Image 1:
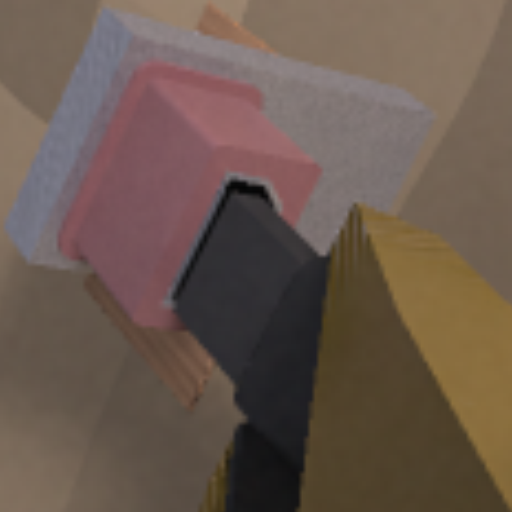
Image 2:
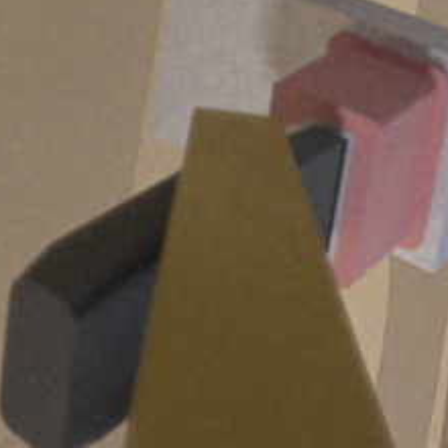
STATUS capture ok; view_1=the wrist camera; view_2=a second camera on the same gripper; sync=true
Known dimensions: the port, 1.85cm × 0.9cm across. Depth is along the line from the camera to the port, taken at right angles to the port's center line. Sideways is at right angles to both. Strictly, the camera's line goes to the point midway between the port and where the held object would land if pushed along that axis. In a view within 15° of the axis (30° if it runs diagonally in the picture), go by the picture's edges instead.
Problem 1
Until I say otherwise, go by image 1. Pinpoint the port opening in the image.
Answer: (227, 245)

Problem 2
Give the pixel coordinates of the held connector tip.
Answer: (227, 255)

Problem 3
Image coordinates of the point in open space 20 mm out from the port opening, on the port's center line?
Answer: (308, 331)

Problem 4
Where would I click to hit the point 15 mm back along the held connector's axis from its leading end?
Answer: (287, 320)

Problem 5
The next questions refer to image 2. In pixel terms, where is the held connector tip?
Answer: (310, 183)

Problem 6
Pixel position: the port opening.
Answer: (311, 184)

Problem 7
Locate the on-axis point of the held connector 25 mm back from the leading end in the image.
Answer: (207, 252)

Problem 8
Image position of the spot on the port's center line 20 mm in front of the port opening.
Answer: (232, 240)

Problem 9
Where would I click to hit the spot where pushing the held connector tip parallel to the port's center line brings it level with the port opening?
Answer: (314, 180)

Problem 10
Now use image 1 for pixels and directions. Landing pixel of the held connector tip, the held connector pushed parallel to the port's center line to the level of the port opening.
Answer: (223, 250)

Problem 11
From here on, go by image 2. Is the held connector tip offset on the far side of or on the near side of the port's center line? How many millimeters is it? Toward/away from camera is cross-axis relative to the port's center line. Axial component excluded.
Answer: near side, 0.9 mm

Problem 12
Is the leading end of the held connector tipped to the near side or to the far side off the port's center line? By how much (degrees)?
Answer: 0°

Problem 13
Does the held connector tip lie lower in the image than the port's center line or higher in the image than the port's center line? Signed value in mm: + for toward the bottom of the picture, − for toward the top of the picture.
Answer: -0.3
